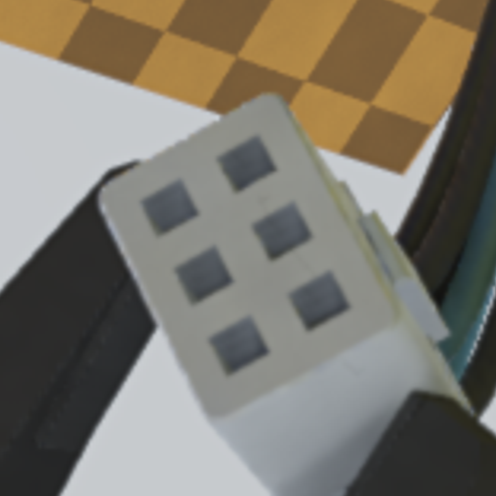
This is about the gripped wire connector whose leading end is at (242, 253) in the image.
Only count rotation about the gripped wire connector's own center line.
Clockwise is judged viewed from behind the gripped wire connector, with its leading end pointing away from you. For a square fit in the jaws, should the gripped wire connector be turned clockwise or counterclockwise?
Clockwise
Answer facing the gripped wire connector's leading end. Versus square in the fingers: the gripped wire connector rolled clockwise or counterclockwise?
Clockwise
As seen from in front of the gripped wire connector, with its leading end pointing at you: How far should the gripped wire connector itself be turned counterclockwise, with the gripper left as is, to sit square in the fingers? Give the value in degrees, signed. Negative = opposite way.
19.5
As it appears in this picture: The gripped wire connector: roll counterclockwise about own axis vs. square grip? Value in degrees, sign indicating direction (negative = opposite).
-19.5
